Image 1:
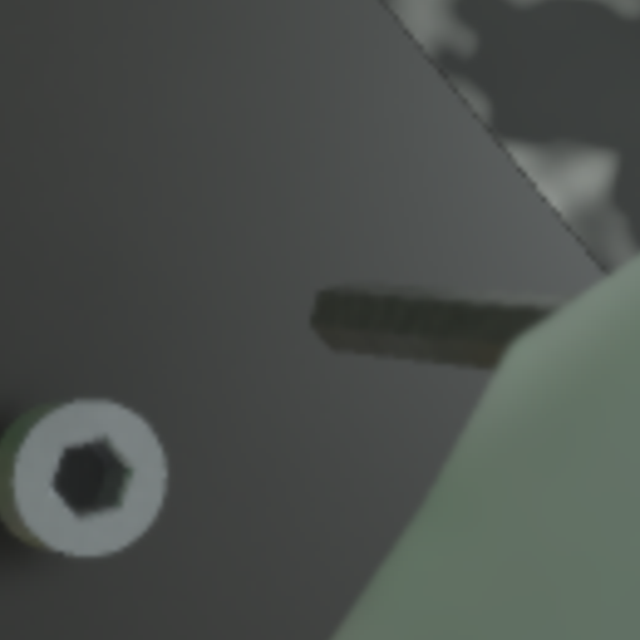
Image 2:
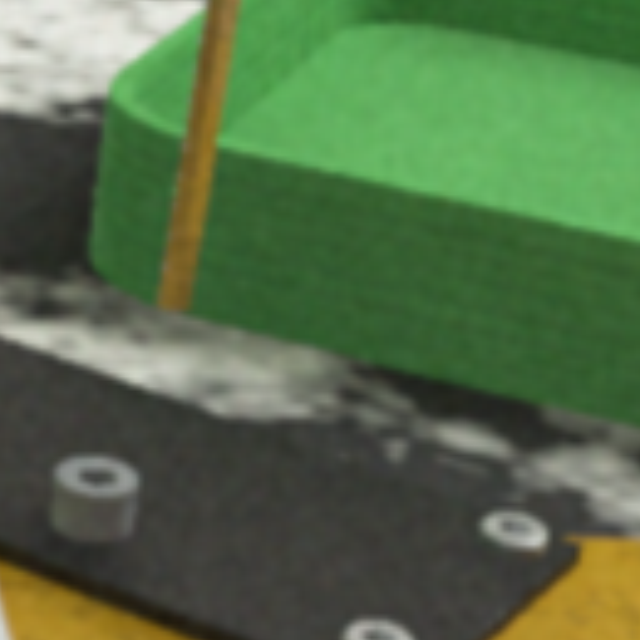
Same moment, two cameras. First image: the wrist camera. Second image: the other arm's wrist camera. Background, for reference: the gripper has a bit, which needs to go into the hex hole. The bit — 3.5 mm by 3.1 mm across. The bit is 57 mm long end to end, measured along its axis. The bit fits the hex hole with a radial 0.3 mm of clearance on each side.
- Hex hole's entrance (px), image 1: [90, 478]
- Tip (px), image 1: [339, 316]
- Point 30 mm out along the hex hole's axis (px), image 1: [270, 494]
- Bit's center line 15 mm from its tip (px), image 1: [456, 326]
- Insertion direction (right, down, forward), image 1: [-0.45, 0.10, 0.89]
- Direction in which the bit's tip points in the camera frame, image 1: [-0.47, 0.04, 0.88]
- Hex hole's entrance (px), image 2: [97, 476]
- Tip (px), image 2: [172, 305]
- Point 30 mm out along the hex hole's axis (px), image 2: [129, 194]
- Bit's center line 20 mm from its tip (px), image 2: [203, 121]
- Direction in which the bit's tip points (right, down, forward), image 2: [-0.12, 0.87, 0.47]
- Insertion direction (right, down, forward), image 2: [-0.09, 0.90, 0.43]
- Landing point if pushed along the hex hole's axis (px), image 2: [156, 436]
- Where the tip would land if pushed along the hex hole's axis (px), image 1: [249, 322]
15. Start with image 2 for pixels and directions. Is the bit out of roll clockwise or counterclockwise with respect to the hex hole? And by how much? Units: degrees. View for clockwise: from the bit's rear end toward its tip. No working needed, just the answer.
2 deg counterclockwise
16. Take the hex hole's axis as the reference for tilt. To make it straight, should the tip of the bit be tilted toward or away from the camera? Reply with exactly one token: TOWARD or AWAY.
TOWARD
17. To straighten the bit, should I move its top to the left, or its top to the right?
Top to the left
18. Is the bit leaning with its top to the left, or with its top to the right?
Top to the right
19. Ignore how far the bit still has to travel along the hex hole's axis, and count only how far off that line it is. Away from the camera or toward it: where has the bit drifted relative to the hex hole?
Away from it
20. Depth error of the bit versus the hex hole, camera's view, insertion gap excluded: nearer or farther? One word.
farther
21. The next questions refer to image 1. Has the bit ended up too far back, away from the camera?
Yes
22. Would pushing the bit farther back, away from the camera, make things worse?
Yes
